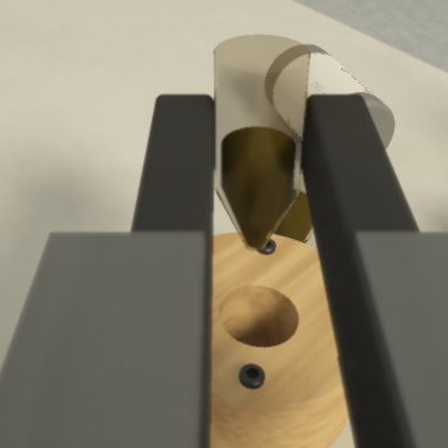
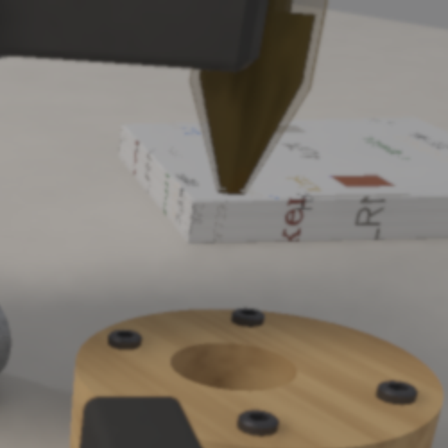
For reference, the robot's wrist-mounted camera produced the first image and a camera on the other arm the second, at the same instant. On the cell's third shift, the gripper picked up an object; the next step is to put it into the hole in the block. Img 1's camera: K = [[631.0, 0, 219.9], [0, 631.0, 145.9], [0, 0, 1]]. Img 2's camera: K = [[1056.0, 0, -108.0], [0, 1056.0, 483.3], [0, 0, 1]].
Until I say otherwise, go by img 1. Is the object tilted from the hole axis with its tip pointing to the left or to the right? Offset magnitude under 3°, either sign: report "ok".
Right
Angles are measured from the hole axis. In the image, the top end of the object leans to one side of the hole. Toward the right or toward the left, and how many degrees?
Toward the left, 4°
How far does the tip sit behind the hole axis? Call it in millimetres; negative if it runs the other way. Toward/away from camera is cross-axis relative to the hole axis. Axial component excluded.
-5.9
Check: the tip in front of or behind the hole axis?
In front
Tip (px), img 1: (254, 244)
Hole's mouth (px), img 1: (258, 314)
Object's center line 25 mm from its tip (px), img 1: (257, 165)
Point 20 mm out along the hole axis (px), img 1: (266, 265)
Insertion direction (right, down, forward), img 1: [-0.07, 0.84, 0.54]
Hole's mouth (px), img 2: (232, 365)
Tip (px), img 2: (231, 192)
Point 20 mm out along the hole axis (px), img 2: (247, 266)
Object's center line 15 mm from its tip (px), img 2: (245, 107)
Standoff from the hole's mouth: 32.2 mm
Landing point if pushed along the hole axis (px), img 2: (209, 353)
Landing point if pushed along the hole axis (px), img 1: (243, 328)
